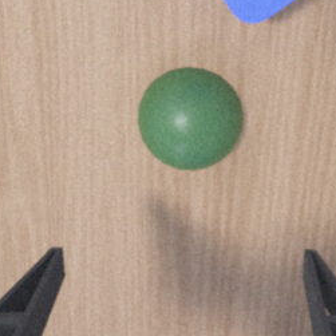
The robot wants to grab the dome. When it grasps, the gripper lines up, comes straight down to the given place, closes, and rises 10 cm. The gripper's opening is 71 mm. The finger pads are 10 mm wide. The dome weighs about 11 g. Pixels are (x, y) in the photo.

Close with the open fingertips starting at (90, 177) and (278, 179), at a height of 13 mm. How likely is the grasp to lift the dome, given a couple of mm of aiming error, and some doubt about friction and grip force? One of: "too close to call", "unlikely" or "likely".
unlikely
